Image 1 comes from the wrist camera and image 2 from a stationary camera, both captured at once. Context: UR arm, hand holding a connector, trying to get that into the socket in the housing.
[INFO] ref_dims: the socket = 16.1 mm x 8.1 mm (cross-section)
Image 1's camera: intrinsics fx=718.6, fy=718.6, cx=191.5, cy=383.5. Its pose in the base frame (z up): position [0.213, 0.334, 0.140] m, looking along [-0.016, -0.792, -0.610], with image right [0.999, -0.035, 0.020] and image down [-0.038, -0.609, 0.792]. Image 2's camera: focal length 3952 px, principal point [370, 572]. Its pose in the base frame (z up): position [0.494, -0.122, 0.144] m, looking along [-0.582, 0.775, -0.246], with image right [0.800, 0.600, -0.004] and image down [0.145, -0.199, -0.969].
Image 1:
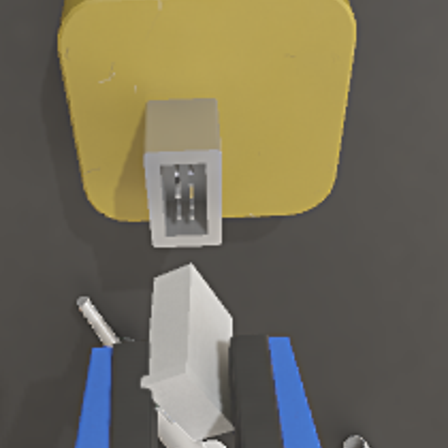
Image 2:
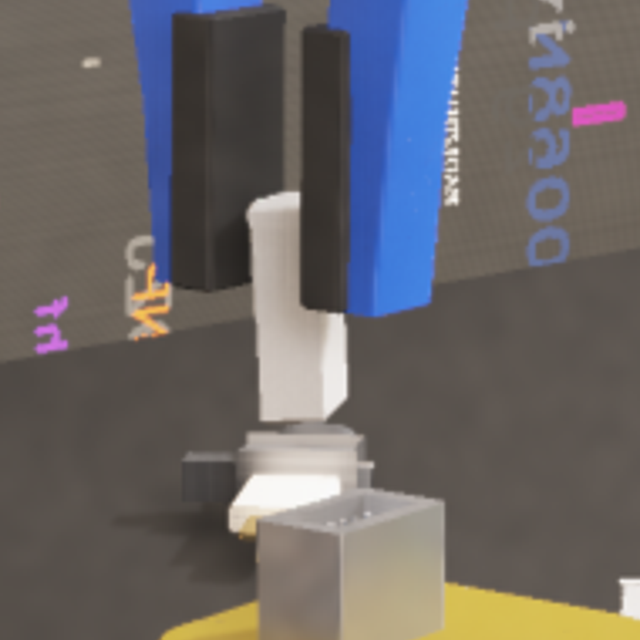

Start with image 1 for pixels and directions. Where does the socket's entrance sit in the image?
[184, 201]
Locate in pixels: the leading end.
[194, 297]
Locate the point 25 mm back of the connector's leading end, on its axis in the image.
[190, 409]
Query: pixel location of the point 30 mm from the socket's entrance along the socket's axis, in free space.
[187, 323]
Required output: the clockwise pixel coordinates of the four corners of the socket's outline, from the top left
[159, 165], [206, 163], [207, 234], [165, 236]
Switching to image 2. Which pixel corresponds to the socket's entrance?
[351, 510]
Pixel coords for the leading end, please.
[305, 410]
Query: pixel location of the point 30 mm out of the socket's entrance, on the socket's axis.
[349, 266]
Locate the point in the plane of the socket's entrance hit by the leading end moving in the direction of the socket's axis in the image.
[306, 527]
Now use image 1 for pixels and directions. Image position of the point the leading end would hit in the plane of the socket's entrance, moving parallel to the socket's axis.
[192, 244]
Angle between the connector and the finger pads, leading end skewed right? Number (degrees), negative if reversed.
4
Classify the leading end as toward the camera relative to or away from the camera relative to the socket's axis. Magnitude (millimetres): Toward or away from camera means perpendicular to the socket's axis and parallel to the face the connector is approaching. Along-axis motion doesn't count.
Away, 10.3 mm
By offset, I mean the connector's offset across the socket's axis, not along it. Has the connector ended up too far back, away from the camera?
Yes
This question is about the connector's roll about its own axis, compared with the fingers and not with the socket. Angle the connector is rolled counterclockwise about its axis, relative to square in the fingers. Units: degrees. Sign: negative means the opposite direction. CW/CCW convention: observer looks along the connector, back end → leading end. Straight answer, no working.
27
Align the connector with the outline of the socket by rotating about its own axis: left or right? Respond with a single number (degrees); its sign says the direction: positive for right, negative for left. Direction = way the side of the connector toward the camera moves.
27
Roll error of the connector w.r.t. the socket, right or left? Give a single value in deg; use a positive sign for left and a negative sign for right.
27
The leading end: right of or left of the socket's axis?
Right
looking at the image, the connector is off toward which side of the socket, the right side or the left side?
the right side
